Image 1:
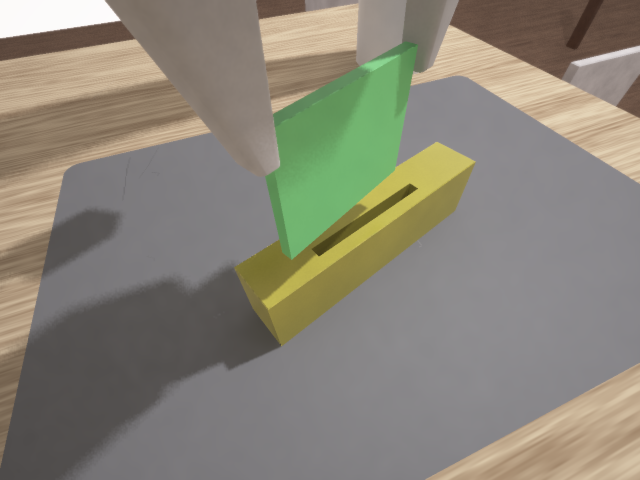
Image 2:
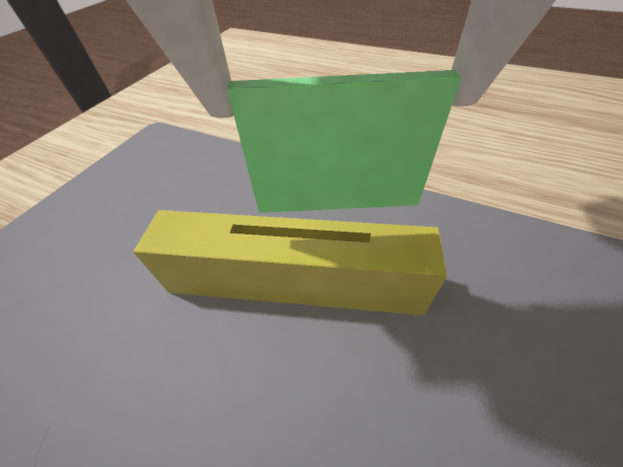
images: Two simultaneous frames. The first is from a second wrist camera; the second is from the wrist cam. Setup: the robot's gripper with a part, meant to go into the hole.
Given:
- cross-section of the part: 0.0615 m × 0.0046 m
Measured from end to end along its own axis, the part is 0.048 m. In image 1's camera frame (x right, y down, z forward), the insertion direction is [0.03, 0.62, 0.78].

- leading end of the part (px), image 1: (344, 207)
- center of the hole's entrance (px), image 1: (368, 216)
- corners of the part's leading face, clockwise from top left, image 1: (282, 253), (385, 166), (394, 170), (291, 260)
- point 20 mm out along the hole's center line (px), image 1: (372, 181)
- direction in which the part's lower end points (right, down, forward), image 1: [0.03, 0.62, 0.78]
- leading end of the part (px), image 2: (338, 205)
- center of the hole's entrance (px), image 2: (299, 233)
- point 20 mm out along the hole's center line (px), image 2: (295, 200)
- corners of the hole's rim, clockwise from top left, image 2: (232, 224), (371, 233), (371, 242), (229, 233)
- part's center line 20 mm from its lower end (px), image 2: (339, 163)
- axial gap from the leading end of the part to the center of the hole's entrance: 1.73 cm
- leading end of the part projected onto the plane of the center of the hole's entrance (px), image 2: (336, 233)
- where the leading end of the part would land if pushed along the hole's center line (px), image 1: (343, 236)

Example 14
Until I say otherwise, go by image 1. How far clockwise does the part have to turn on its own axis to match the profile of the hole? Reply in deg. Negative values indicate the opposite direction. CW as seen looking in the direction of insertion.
+8.3

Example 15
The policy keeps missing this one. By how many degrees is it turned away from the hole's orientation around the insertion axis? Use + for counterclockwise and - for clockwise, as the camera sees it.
8.3°

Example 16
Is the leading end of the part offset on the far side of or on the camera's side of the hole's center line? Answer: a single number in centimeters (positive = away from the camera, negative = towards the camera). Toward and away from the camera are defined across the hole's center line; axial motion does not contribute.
-1.28

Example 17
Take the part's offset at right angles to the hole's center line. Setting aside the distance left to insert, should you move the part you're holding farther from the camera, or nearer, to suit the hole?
Farther

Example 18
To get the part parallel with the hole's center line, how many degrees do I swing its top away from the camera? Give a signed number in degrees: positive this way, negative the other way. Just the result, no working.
0.0
